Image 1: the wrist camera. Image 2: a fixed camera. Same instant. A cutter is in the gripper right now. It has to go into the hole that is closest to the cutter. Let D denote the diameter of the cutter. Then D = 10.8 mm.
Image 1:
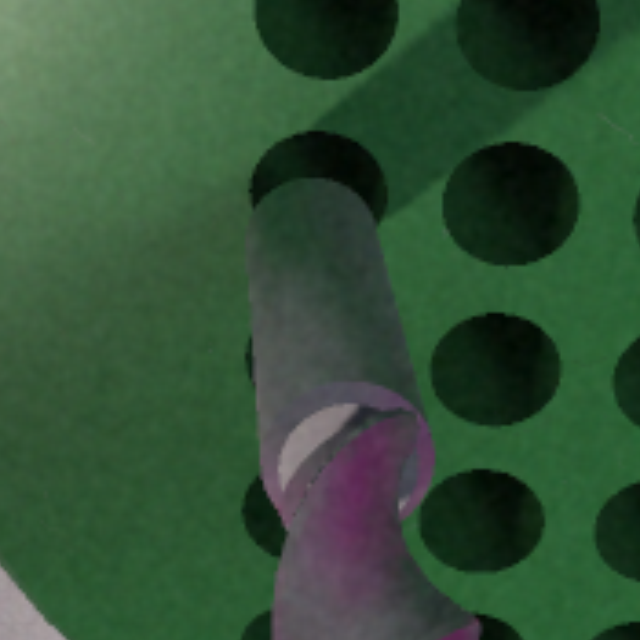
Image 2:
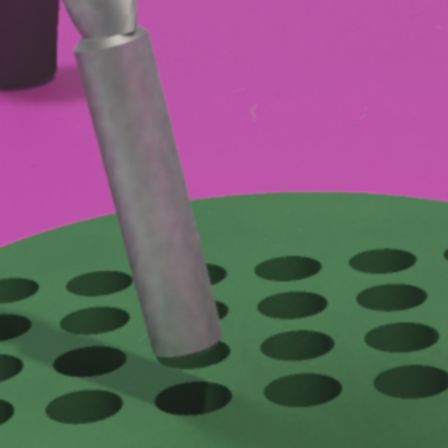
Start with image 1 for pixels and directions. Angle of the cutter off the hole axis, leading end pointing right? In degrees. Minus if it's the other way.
-5
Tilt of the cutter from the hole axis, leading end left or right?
left
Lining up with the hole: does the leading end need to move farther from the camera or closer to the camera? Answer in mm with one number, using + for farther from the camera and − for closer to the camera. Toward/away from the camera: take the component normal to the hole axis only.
-0.1
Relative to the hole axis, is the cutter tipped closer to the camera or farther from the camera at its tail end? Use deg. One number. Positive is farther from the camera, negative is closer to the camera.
-9
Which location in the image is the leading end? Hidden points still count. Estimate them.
(310, 236)
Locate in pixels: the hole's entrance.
(318, 194)
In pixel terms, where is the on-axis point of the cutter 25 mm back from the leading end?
(328, 343)
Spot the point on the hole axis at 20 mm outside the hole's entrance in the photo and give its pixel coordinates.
(306, 303)
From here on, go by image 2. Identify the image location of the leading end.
(189, 349)
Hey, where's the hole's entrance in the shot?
(193, 398)
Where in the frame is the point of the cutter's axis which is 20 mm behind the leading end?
(156, 220)
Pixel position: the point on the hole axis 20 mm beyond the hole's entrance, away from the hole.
(181, 273)
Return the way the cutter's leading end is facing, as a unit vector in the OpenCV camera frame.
[0.23, 0.89, 0.39]
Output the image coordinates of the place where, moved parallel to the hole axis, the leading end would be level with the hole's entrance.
(193, 399)
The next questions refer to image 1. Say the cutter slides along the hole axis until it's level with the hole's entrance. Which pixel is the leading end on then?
(315, 195)
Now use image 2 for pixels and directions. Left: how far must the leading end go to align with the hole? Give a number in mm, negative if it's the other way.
0.1
